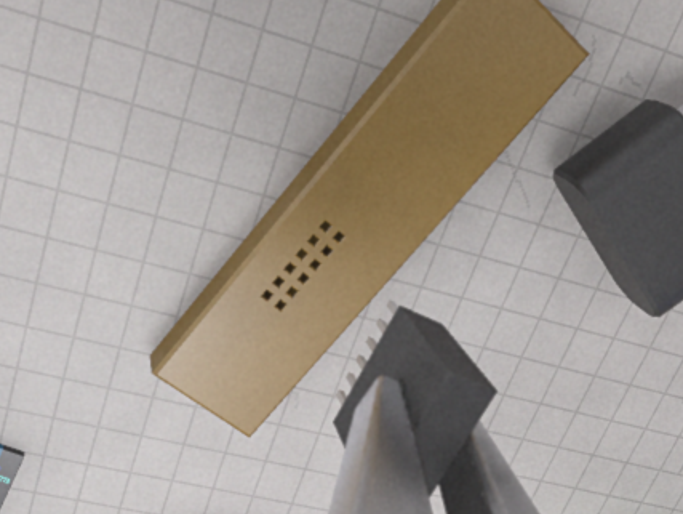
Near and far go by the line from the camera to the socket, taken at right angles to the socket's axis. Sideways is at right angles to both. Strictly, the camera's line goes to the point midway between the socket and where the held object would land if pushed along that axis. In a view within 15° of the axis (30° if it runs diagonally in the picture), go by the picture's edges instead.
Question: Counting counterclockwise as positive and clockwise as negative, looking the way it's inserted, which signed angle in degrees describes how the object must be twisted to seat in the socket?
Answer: -13.6°
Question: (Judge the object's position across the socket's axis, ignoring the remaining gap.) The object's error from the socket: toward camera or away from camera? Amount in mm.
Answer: Away from camera, 6.4 mm.
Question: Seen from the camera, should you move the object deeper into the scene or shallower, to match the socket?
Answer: Shallower
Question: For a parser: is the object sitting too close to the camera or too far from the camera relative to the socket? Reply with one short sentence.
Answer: It is too far from the camera.
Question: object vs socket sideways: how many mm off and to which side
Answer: 3.1 mm, right
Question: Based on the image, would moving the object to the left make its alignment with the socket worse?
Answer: No
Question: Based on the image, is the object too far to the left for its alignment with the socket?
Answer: No
